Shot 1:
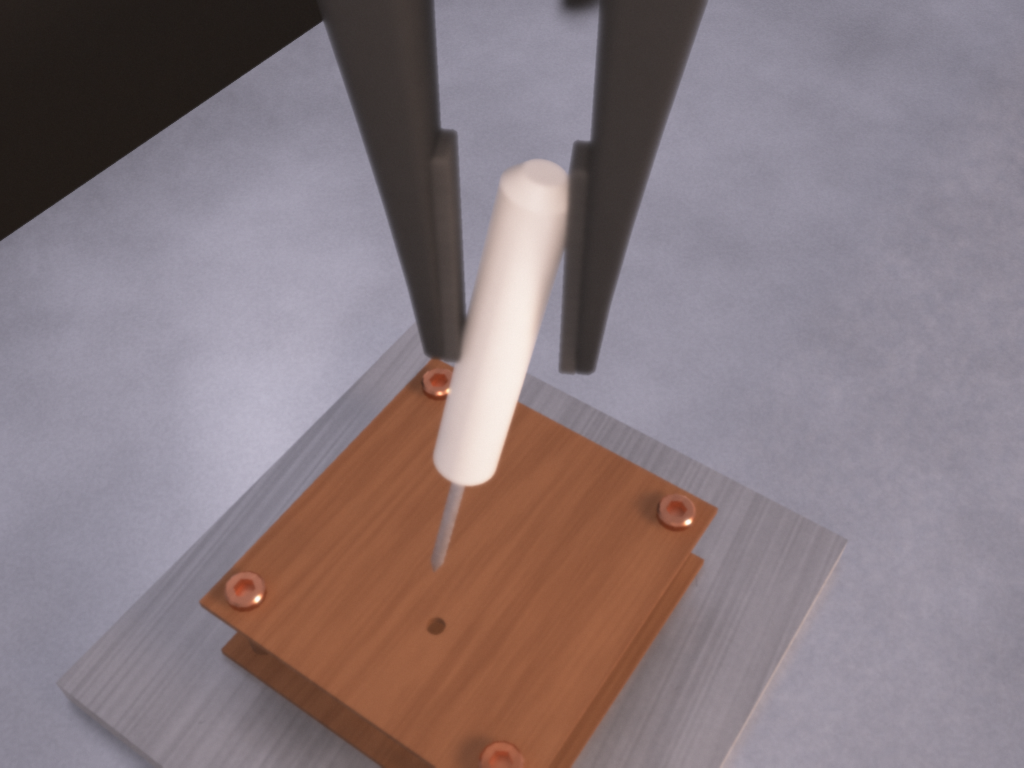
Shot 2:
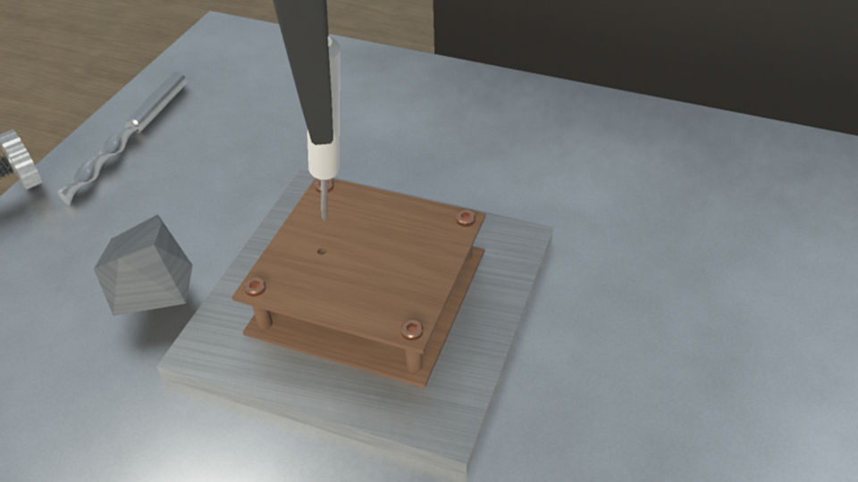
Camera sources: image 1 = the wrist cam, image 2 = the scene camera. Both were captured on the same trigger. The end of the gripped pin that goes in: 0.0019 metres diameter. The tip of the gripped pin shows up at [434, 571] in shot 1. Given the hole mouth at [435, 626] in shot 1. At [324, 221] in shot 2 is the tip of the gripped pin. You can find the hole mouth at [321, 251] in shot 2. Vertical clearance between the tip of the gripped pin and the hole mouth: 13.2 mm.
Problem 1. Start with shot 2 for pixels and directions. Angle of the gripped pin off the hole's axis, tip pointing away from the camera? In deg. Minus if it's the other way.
12
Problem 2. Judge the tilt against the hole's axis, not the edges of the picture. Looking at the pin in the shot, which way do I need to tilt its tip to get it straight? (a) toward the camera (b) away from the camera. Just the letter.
a
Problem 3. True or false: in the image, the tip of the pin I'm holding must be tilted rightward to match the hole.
True
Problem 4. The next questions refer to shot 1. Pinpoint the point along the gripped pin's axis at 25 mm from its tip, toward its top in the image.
[462, 470]
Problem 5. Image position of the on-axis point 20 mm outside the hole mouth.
[428, 563]
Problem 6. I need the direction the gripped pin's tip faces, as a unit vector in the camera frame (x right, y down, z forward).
[-0.20, 0.68, 0.71]
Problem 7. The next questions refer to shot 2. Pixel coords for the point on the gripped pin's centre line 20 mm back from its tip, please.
[324, 183]
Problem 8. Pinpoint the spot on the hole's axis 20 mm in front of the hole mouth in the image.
[314, 207]
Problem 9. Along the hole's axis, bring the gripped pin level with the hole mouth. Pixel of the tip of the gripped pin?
[329, 250]
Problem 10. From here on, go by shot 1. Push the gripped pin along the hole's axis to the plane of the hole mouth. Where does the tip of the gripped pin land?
[438, 612]
